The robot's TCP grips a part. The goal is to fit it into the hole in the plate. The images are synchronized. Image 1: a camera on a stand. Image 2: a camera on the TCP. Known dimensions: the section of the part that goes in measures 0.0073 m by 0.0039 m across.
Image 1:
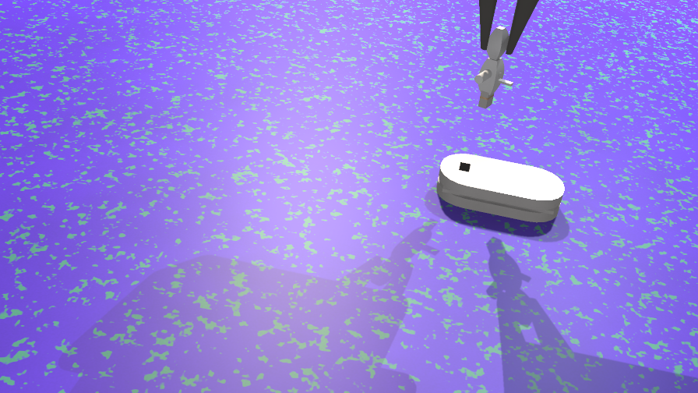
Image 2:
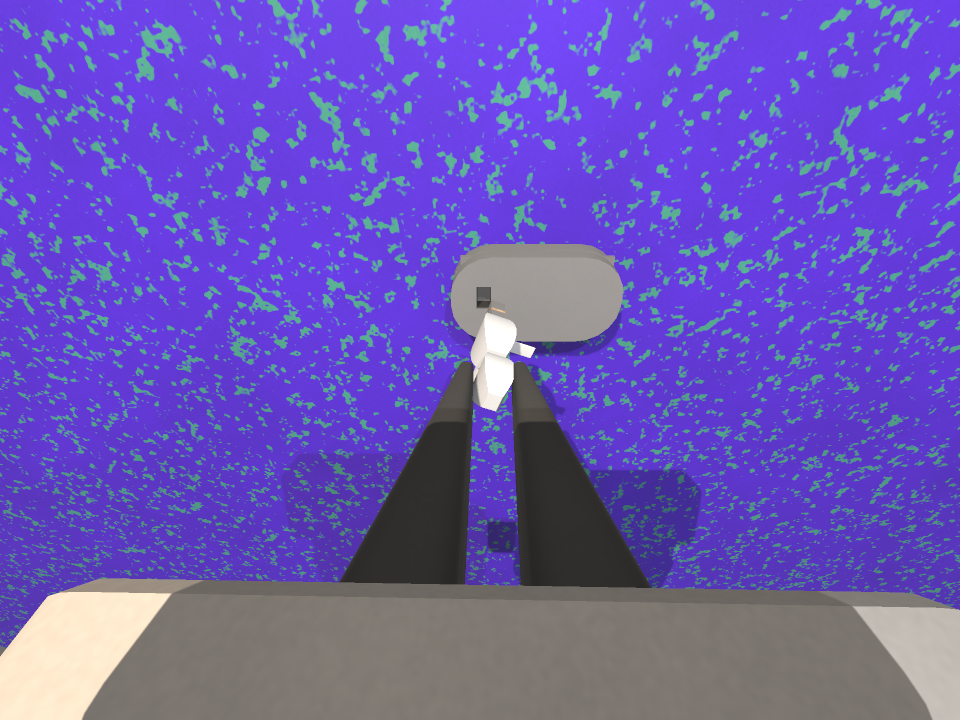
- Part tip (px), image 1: (484, 105)
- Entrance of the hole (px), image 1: (464, 167)
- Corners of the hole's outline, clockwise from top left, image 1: (460, 162), (470, 164), (468, 171), (459, 169)
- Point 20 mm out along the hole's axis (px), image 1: (472, 129)
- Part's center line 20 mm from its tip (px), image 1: (493, 65)
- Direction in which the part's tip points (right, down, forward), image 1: [-0.11, 0.86, 0.50]
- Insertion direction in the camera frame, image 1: [-0.11, 0.85, 0.52]
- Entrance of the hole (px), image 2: (483, 297)
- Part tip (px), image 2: (493, 312)
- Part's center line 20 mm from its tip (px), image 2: (493, 353)
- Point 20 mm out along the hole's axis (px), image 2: (482, 328)
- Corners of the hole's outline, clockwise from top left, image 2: (476, 287), (490, 287), (490, 307), (477, 307)
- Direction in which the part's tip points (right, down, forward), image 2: [0.03, -0.57, 0.82]
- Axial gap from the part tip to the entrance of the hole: 29 mm
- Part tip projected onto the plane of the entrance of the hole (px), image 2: (493, 269)
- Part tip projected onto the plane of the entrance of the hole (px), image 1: (473, 158)
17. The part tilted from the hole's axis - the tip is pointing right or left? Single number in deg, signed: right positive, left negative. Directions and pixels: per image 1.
0
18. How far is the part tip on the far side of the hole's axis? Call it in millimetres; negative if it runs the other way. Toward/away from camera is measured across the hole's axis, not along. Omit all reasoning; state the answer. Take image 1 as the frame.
10
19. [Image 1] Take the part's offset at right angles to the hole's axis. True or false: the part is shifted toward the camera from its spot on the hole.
False
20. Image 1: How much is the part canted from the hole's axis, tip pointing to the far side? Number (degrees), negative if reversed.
-1
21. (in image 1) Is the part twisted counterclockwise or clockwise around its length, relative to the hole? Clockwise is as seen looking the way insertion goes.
Clockwise
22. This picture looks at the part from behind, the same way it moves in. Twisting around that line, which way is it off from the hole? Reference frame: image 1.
Clockwise.
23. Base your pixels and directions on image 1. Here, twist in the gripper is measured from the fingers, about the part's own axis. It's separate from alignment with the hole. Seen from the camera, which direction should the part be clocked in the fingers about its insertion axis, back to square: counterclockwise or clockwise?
counterclockwise
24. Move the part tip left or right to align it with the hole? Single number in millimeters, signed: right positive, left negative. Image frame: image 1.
-3
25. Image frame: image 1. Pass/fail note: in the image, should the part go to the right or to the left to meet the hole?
To the left
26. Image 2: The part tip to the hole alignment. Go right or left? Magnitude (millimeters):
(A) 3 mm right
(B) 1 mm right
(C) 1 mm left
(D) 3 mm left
D
